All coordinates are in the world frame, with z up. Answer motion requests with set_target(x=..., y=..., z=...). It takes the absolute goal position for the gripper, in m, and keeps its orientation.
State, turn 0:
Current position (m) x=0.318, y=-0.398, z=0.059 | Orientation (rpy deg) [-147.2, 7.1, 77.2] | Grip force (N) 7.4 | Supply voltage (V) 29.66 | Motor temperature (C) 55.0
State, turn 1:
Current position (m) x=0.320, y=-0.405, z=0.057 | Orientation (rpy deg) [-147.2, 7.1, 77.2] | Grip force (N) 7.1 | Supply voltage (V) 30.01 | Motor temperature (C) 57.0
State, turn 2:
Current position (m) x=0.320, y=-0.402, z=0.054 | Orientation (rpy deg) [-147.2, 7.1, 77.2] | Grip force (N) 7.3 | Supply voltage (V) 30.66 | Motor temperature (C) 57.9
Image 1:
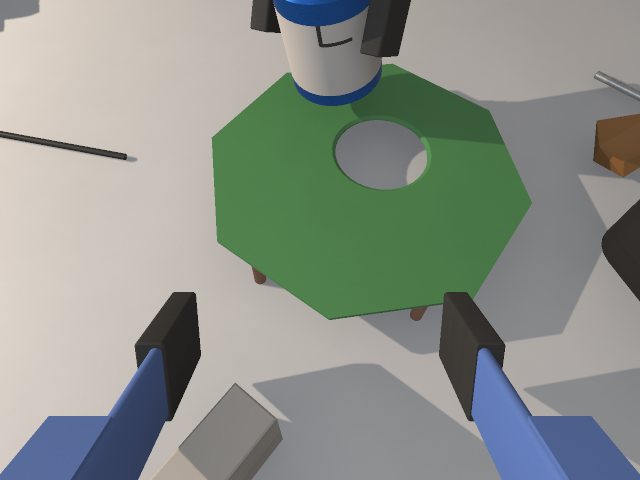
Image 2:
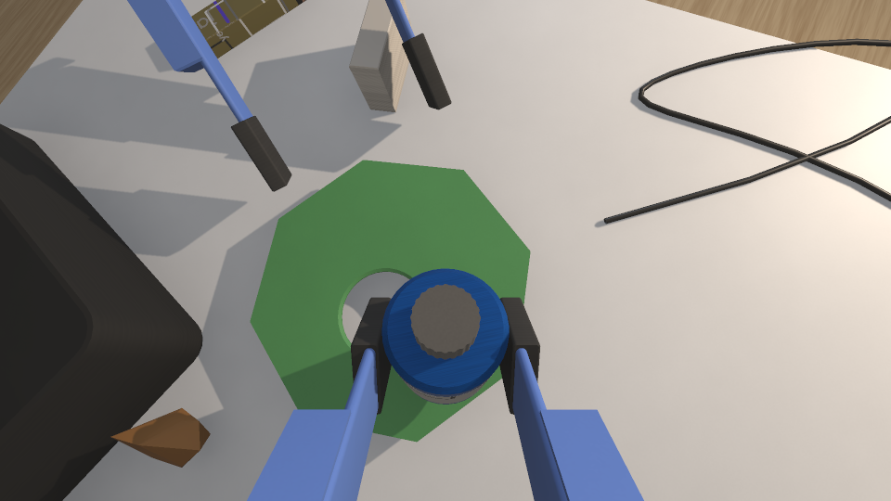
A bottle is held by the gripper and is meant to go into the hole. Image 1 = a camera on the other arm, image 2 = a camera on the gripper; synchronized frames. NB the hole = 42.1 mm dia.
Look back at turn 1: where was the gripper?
x=0.320, y=-0.405, z=0.057
